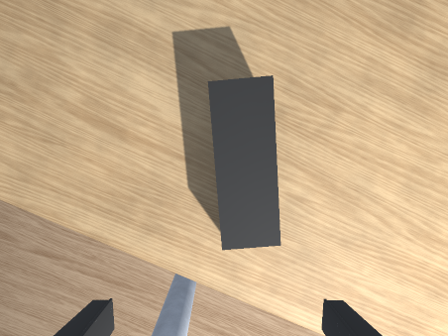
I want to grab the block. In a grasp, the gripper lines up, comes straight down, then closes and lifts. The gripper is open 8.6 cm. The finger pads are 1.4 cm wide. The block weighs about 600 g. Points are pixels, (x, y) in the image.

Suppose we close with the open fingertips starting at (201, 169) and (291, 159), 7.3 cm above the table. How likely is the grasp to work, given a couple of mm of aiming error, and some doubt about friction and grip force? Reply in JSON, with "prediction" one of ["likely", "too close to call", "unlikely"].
{"prediction": "unlikely"}
